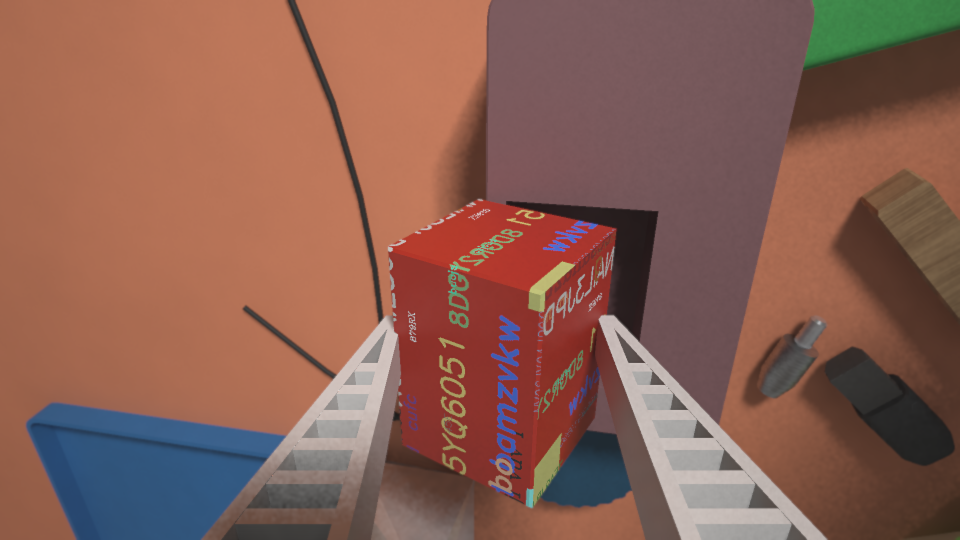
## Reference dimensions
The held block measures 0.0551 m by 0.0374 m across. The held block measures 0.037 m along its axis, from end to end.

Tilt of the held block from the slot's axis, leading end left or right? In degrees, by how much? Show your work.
Leading end at (539, 309)
30 mm back along its center line: (478, 365)
If it were straight, that would be at (524, 377)
The difference has a component of 48.3 px left
At about 4.46 px/mm, that's 48.3 / 4.46 = 10.8 mm
Its tail end leans asin(10.8 / 30) = 21° that way, so its leading end points right
=> 21 deg right
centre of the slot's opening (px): (572, 301)
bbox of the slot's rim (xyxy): [502, 200, 658, 391]
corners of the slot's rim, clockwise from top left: (506, 200), (658, 211), (632, 391), (502, 376)
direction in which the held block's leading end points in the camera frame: [0.54, -0.37, 0.76]
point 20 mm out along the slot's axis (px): (568, 341)
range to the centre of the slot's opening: 16.4 cm
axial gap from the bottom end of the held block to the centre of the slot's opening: 6.9 mm
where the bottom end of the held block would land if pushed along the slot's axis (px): (541, 297)
